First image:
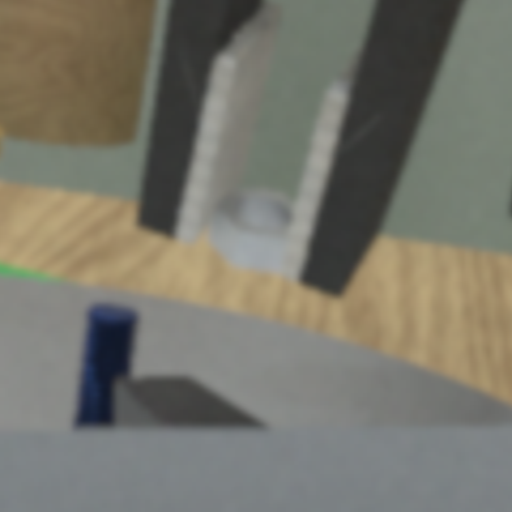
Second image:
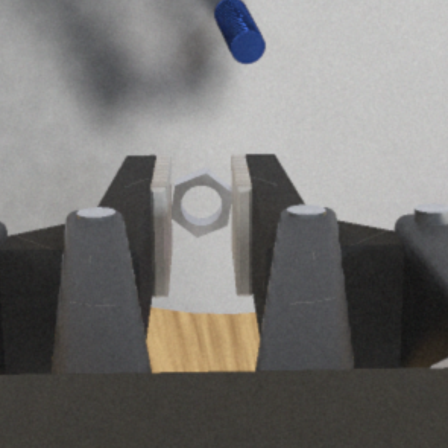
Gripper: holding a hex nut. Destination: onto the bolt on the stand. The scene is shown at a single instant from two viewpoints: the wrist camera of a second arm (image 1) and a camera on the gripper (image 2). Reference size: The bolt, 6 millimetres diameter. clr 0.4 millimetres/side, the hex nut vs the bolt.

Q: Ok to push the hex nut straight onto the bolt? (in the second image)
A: Not yet. Swing the hex nut's back end 2.3° to the right and 21.5° away from the viewer, pivoting on its leading end. Move the hex nut 16.4 mm to the right and 20.8 mm toward the viewer. Then guide it straight on.
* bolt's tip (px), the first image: (113, 310)
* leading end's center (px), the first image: (253, 247)
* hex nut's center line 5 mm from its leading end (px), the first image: (262, 212)
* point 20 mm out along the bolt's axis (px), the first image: (136, 129)
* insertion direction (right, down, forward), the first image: [-0.08, 0.97, 0.24]
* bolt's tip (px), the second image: (248, 48)
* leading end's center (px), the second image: (201, 198)
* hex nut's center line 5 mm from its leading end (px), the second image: (201, 205)
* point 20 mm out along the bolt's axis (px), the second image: (277, 106)
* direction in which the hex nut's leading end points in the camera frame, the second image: [-0.03, -0.25, 0.97]
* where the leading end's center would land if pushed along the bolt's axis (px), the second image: (197, 185)
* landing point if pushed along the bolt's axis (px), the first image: (248, 281)
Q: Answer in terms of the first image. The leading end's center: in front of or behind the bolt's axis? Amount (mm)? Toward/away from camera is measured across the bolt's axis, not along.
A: 22.3 mm behind
